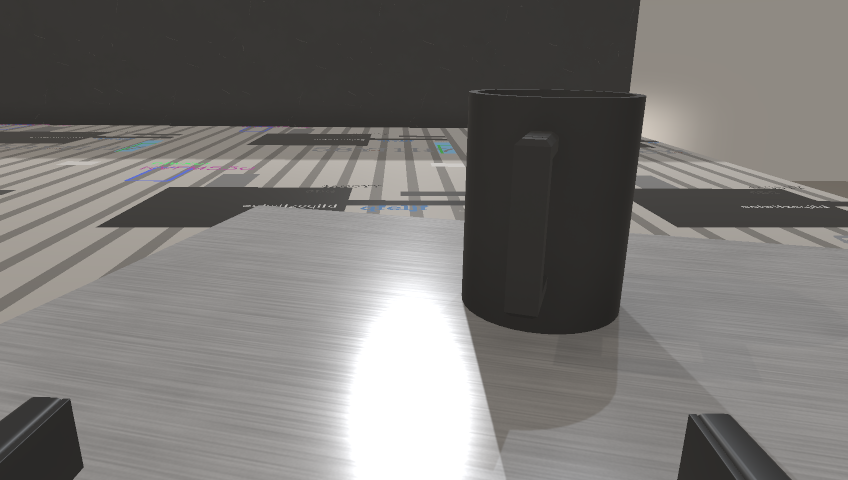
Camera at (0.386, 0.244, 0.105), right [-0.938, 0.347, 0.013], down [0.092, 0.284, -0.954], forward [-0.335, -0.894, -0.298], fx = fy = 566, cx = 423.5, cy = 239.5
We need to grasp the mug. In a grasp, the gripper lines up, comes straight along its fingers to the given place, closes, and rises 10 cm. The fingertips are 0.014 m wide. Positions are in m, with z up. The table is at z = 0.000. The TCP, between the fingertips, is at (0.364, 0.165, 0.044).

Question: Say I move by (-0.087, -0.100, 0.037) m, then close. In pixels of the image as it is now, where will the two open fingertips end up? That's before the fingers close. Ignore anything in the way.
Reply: (390, 133) and (676, 138)

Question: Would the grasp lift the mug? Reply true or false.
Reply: true
